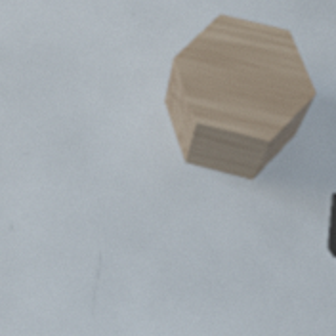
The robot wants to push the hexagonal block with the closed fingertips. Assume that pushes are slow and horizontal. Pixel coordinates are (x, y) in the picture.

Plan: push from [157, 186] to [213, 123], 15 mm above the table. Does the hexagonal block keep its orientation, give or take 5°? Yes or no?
Yes
